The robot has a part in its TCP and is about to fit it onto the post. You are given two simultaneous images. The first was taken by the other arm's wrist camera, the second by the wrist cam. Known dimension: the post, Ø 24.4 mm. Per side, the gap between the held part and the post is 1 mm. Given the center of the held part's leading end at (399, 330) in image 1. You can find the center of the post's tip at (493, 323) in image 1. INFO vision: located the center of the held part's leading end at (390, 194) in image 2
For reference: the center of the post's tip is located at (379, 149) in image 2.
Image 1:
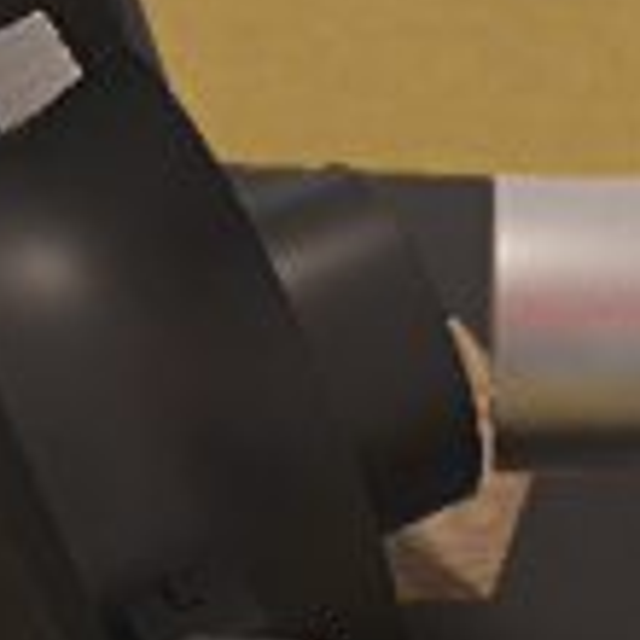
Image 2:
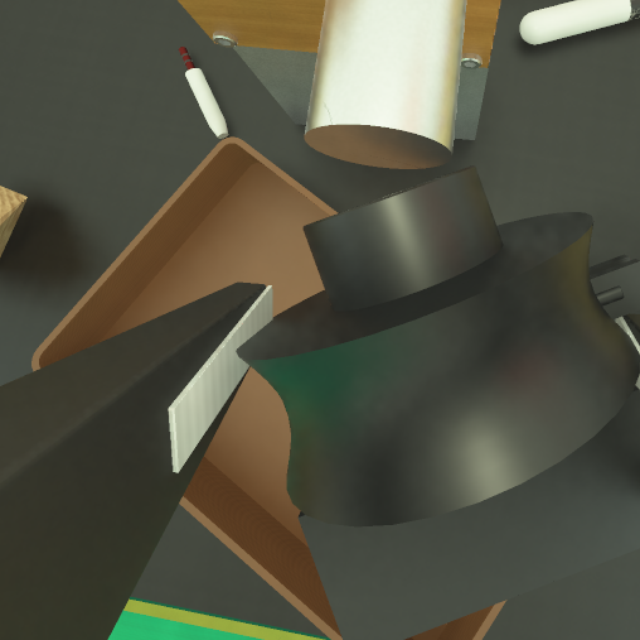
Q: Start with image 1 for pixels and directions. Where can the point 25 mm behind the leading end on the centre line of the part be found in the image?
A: (104, 454)

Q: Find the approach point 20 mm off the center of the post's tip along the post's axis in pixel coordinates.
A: (247, 321)

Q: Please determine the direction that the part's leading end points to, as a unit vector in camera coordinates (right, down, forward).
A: [0.86, -0.36, 0.35]

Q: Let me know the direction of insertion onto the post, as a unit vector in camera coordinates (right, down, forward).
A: [1.00, 0.01, 0.06]

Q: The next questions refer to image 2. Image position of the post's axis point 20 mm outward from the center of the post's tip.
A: (364, 270)

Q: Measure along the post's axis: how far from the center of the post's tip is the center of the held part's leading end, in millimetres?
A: 8 mm

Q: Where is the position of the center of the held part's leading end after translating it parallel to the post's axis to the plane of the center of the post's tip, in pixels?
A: (395, 149)

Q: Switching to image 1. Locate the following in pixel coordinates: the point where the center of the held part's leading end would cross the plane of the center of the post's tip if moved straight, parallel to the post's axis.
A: (494, 331)

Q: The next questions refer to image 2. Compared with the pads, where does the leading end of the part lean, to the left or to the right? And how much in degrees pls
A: left, 24°

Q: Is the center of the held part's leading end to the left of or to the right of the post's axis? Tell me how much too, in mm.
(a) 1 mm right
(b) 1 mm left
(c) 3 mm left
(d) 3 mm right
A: d

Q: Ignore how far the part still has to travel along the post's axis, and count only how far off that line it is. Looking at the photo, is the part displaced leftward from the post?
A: No

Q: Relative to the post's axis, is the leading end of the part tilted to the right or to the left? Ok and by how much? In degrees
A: left, 27°

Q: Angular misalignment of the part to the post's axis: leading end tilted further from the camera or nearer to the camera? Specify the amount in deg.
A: nearer, 11°

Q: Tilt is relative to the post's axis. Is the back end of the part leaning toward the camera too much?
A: No

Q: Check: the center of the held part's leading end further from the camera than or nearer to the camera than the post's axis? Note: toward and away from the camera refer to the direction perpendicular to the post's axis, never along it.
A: nearer

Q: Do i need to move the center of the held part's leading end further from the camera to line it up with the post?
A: yes
